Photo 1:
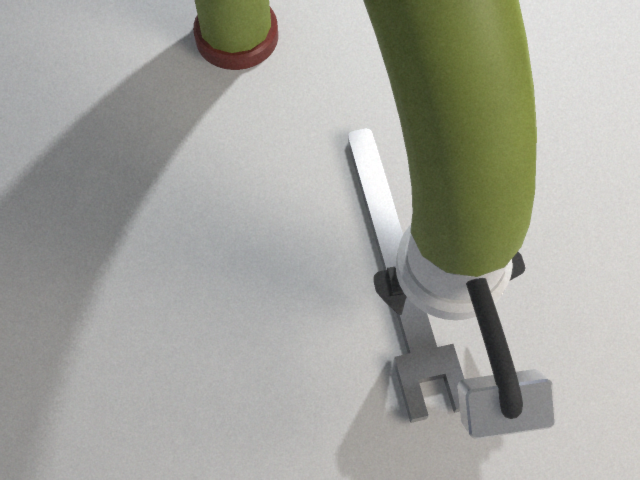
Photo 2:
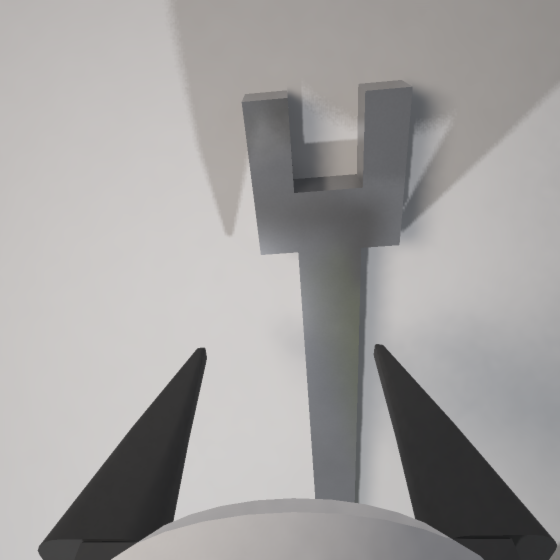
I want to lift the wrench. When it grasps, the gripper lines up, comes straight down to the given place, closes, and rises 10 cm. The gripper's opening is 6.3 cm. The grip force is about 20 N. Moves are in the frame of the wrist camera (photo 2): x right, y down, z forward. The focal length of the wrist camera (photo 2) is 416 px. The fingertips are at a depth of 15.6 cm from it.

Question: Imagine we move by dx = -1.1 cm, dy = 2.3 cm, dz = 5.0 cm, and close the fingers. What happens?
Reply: A finger hits the wrench on the way in.

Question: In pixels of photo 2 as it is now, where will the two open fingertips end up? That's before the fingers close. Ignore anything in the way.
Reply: (201, 380) and (328, 378)

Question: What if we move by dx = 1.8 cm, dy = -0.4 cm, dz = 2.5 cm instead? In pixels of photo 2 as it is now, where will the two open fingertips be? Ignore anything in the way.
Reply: (258, 334) and (403, 331)

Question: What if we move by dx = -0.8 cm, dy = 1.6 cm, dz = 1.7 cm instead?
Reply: (193, 383) and (344, 380)

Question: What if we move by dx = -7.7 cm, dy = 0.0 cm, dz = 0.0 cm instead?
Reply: (2, 352) and (168, 349)

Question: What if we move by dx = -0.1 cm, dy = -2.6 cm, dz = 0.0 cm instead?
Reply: (204, 283) and (372, 279)
